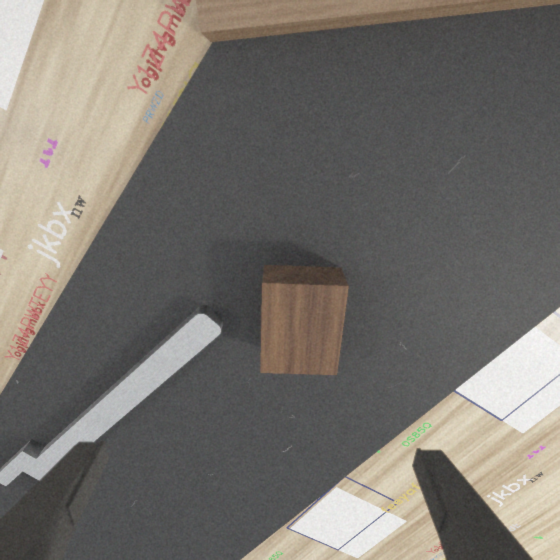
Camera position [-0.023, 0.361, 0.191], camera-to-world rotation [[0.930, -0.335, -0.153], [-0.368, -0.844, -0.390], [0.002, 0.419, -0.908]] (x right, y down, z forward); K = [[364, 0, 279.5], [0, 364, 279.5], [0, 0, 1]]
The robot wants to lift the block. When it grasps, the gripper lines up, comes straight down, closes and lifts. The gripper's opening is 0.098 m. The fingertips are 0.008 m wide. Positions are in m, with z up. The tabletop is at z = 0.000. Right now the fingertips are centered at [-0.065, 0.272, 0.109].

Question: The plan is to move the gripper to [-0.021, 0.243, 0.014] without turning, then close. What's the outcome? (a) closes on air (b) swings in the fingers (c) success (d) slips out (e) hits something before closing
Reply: e
